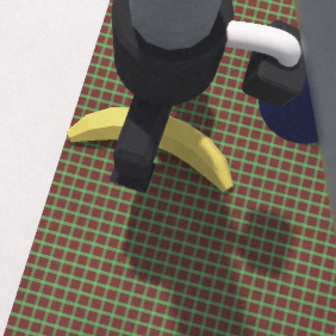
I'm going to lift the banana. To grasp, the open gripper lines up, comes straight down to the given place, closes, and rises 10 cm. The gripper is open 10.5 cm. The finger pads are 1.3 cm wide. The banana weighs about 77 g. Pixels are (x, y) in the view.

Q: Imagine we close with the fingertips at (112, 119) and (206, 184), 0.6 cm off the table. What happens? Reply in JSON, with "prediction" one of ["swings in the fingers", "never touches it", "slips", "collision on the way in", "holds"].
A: {"prediction": "collision on the way in"}
